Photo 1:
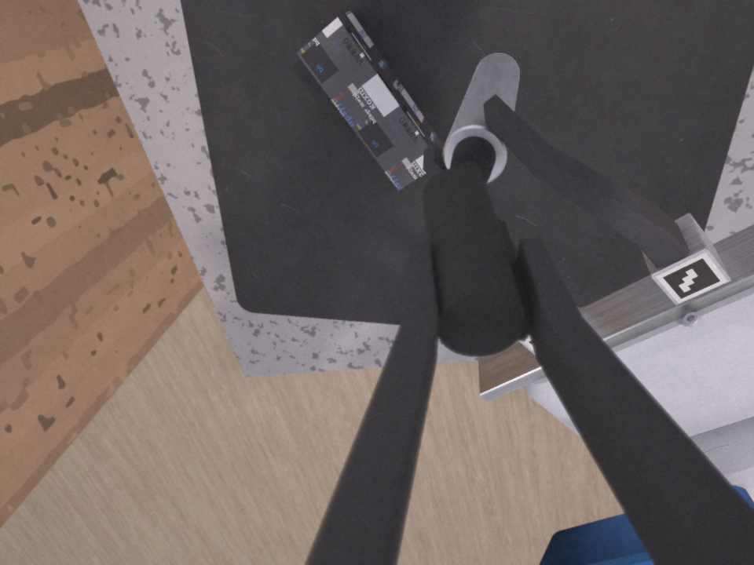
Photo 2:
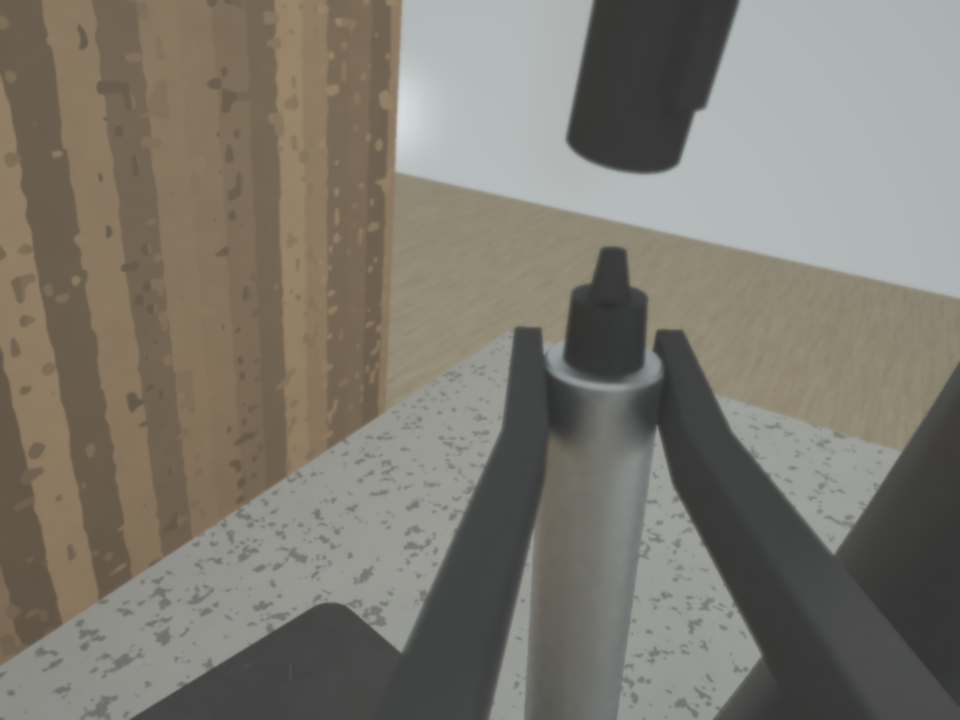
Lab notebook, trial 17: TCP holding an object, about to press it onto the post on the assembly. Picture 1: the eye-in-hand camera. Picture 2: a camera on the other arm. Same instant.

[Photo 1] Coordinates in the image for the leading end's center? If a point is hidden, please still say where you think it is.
(455, 196)

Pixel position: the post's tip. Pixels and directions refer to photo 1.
(467, 181)

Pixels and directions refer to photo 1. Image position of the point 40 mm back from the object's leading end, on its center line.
(478, 315)

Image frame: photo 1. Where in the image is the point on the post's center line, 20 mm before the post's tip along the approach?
(456, 218)

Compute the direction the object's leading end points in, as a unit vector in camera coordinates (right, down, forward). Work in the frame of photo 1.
[0.00, -0.64, 0.77]

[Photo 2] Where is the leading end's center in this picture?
(622, 149)

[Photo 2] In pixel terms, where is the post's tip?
(613, 250)

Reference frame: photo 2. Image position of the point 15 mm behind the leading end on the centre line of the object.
(653, 28)

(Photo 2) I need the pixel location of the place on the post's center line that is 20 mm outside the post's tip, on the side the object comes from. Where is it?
(628, 94)

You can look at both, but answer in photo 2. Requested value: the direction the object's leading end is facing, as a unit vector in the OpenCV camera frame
[-0.12, 0.77, 0.63]

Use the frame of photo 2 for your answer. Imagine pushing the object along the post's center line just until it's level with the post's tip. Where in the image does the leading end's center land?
(613, 245)

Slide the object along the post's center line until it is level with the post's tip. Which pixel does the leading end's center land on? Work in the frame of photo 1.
(462, 174)

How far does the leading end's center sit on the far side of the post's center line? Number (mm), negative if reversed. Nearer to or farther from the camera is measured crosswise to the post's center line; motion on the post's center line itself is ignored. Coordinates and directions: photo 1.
-1.7

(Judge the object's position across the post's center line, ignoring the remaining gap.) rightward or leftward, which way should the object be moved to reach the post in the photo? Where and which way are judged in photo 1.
rightward

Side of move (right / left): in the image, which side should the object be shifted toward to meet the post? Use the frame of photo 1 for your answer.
Right

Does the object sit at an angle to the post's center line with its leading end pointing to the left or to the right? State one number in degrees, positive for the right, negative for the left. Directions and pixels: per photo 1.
-15

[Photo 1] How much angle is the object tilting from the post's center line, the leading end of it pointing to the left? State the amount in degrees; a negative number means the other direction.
15

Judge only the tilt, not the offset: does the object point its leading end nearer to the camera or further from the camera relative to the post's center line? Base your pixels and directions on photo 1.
Nearer

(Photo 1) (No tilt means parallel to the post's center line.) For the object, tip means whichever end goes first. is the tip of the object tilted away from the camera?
no

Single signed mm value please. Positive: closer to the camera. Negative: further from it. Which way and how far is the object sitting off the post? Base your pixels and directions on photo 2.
-2.4
